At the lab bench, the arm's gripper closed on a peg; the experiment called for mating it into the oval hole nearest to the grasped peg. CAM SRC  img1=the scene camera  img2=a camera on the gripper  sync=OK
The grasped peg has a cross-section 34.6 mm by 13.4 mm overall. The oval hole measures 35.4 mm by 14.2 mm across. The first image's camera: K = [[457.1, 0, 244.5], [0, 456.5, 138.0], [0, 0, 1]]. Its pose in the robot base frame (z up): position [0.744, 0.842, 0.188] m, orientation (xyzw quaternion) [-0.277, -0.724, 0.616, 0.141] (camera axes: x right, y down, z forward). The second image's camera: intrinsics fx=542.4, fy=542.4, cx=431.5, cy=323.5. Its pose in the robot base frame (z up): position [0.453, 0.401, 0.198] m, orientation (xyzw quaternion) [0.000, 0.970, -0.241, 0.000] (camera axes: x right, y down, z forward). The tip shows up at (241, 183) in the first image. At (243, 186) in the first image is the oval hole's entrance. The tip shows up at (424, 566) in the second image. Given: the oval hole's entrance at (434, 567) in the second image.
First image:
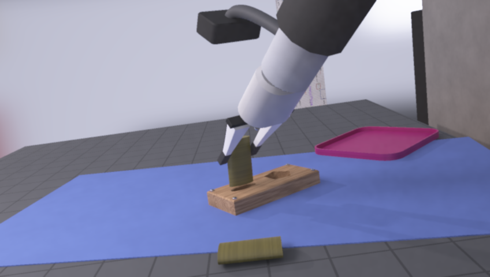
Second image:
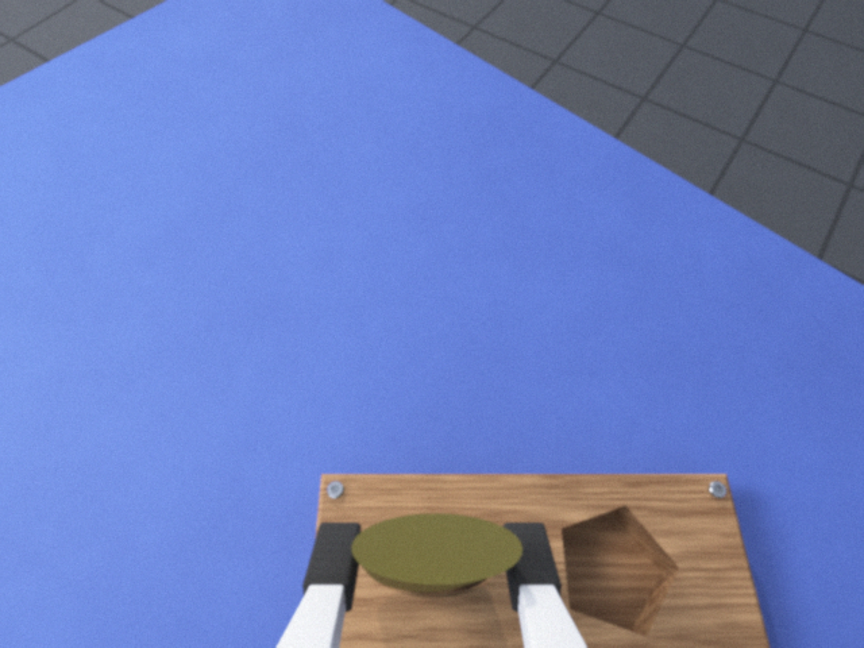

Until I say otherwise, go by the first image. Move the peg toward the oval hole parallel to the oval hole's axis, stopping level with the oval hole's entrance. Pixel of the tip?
(242, 187)
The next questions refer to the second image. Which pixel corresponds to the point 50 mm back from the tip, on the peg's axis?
(435, 551)
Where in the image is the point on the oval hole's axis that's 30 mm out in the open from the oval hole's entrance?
(434, 559)
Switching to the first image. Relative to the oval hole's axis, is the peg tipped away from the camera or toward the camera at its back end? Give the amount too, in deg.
away, 2°
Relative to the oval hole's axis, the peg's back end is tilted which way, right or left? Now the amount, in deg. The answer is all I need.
right, 3°
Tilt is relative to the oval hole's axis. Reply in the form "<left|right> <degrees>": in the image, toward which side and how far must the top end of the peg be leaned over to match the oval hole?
left 3
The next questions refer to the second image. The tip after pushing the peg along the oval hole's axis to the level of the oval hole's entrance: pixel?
(424, 567)
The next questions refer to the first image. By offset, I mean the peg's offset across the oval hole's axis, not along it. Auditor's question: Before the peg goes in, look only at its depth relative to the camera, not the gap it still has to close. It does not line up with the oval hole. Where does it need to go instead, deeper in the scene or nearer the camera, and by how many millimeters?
Deeper in the scene, 2 mm
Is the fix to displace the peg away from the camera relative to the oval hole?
Yes
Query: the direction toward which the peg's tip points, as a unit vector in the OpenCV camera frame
[0.09, 0.98, 0.17]
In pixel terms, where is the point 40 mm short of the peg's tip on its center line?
(238, 151)
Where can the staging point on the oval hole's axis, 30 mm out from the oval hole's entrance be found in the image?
(240, 163)
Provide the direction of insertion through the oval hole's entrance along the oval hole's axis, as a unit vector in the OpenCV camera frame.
[0.14, 0.97, 0.20]
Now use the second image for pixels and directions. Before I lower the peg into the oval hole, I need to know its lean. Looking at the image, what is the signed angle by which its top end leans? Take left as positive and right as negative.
-3°
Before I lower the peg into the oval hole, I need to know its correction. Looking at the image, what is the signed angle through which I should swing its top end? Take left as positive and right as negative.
3°
